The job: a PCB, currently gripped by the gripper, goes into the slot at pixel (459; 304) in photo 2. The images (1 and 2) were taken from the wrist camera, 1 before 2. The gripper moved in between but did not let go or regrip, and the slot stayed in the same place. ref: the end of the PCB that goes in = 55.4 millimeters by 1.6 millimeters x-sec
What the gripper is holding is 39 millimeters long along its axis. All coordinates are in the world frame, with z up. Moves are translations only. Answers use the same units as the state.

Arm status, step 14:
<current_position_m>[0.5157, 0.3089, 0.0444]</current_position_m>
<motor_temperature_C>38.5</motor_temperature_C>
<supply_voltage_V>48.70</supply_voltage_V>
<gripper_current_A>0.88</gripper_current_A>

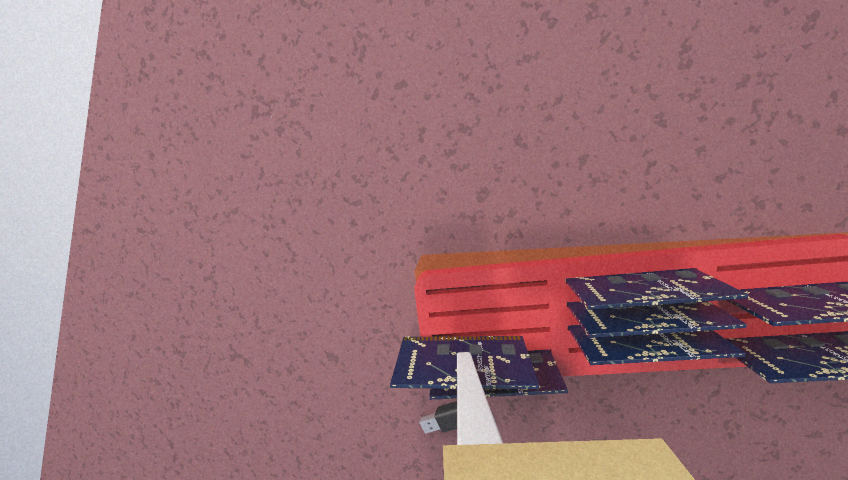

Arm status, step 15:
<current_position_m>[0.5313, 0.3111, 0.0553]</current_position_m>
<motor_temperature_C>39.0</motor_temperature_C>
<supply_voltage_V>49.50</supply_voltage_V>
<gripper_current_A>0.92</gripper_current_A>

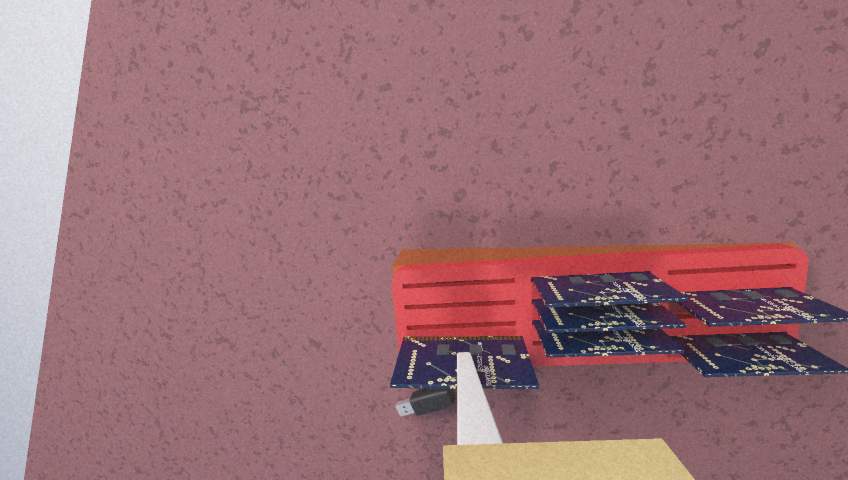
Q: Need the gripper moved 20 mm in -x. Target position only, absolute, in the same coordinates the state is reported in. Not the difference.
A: [0.5113, 0.3111, 0.0553]
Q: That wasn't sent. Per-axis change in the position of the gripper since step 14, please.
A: [0.0156, 0.0022, 0.0109]
